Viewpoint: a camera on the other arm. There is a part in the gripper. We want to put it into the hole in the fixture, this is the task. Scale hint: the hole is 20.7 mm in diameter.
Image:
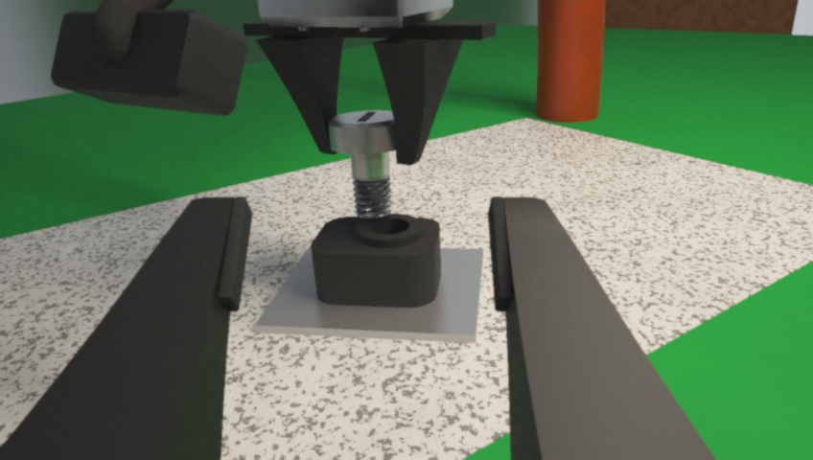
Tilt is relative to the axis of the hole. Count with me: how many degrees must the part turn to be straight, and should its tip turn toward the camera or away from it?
3 degrees, away from the camera.
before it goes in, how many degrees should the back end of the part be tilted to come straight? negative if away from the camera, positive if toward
+3°
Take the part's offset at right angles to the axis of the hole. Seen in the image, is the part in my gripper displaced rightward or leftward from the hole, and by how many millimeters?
Leftward, 7.5 mm
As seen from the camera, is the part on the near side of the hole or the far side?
far
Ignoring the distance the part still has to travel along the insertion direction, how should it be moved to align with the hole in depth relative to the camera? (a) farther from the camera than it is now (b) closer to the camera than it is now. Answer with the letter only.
b
